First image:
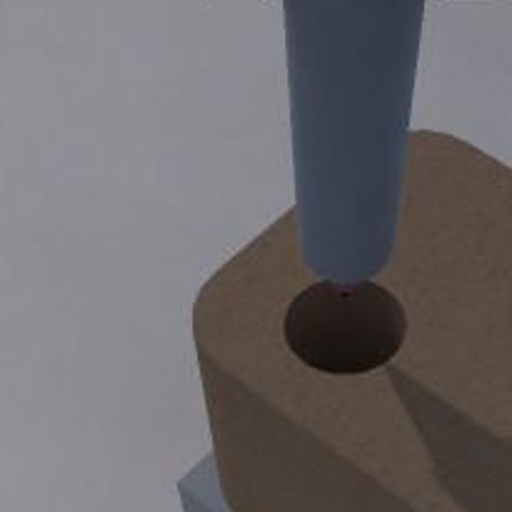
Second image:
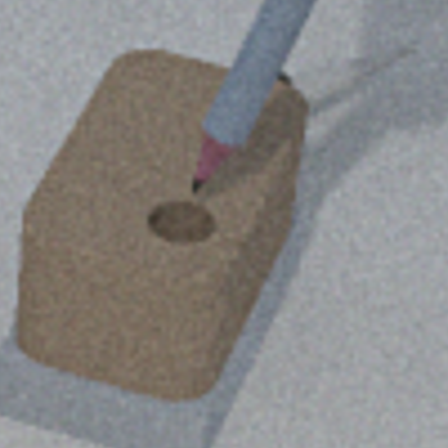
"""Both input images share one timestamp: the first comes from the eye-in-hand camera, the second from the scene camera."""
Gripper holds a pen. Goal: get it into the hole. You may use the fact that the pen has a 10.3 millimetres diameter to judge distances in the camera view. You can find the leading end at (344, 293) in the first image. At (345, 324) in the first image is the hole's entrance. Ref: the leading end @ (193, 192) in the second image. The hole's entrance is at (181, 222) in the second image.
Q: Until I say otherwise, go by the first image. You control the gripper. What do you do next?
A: Swing the pen's top 21° further from the camera, pivoting on its leading end. Move the pen 2 mm further from the camera. Then slide it straight in.
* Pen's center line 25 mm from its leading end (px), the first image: (347, 203)
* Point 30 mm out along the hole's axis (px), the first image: (343, 137)
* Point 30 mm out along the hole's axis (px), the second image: (194, 117)
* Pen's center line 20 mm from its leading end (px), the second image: (230, 120)
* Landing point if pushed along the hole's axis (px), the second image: (190, 220)
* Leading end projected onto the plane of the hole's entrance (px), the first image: (344, 337)

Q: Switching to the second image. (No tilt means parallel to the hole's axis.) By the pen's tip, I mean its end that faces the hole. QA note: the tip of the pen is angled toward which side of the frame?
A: Left

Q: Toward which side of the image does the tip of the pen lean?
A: Left
